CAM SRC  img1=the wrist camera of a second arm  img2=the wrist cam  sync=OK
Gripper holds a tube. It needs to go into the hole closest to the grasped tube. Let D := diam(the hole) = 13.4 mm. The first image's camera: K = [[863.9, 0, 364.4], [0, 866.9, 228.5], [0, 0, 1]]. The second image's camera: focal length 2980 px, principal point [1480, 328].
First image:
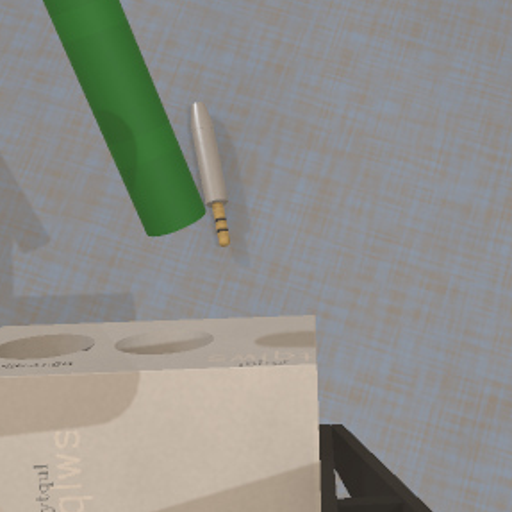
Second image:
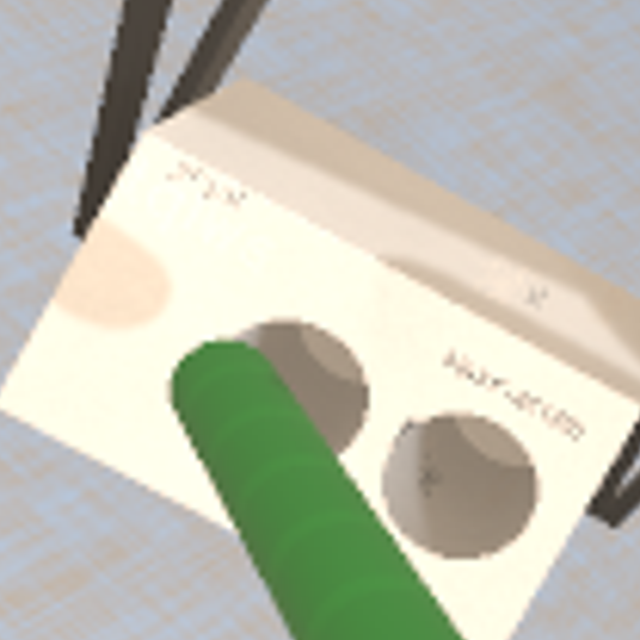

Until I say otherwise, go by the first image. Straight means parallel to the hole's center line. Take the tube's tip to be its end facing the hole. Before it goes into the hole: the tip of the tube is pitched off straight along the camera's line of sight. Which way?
Away from the lens
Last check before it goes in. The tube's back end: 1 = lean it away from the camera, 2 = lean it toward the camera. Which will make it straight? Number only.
1
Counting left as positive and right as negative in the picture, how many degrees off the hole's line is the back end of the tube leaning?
19°
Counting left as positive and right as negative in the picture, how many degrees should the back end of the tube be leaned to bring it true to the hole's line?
-19°
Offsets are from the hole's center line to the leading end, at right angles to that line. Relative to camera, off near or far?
Near
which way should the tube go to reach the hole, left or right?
left
